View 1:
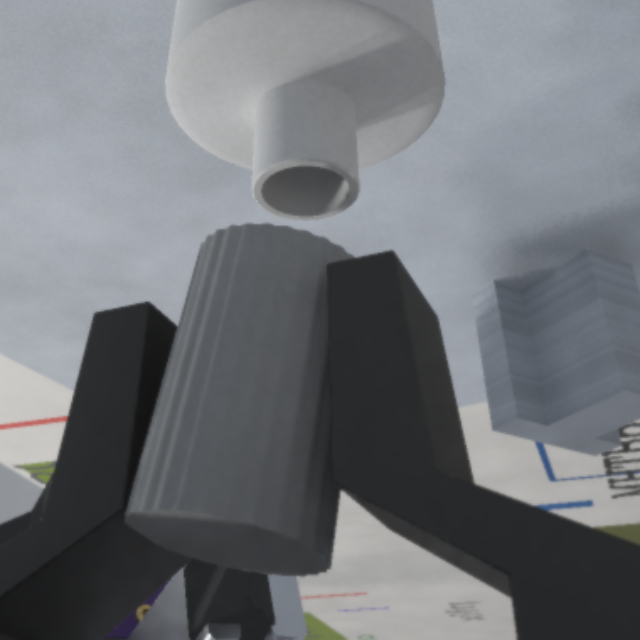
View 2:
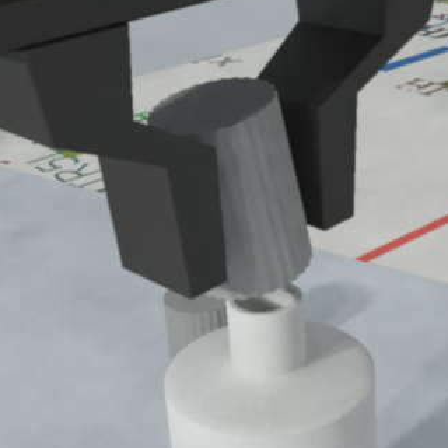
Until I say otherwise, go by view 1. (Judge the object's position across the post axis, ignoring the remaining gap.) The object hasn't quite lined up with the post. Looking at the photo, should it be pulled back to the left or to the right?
It should be pulled back to the right.
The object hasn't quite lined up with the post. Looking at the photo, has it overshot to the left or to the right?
It has overshot to the left.
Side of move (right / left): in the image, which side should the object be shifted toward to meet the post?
Right
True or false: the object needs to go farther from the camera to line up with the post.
False
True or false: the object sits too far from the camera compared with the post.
True
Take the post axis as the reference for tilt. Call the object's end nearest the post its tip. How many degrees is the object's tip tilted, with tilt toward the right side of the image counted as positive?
10°
